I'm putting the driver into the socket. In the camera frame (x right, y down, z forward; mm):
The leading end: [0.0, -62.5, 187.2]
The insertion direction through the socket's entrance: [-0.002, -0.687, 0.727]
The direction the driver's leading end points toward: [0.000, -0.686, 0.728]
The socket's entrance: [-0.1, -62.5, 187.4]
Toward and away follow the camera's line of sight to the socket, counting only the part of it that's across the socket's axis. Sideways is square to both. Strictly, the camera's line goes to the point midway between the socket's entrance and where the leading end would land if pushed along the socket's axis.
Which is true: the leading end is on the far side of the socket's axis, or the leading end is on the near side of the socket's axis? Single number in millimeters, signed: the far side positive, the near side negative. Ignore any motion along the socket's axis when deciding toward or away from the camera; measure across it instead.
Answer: 0
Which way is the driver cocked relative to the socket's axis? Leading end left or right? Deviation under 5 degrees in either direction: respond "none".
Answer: none
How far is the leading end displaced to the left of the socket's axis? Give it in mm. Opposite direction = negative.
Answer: 0
